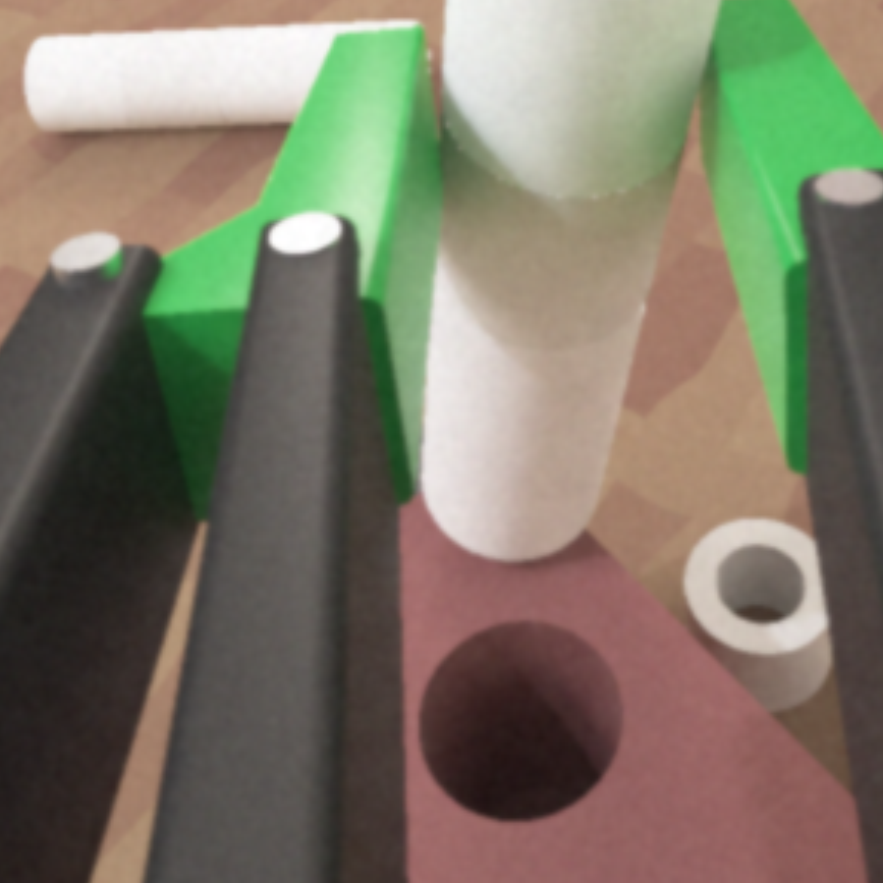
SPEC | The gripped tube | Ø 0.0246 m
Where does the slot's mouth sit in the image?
(520, 715)
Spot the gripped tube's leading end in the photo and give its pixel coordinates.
(510, 479)
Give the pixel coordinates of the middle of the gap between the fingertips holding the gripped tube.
(565, 95)
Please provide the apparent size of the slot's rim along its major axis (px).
208 px
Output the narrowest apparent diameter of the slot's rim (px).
197 px
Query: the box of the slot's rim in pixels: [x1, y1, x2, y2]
[418, 620, 623, 822]
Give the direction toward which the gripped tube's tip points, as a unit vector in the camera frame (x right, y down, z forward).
[-0.08, 0.70, 0.71]
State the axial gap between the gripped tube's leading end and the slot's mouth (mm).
4 mm
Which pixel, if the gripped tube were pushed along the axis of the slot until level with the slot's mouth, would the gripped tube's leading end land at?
(513, 498)
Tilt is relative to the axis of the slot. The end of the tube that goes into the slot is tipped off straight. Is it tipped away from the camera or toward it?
away
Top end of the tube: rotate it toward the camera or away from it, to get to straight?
Away
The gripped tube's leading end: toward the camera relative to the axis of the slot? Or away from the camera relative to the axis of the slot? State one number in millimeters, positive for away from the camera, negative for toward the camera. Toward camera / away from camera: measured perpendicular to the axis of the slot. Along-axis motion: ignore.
31
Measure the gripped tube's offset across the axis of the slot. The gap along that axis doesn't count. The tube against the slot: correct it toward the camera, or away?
toward the camera
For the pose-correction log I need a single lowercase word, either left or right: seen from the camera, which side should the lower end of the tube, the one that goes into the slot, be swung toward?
right
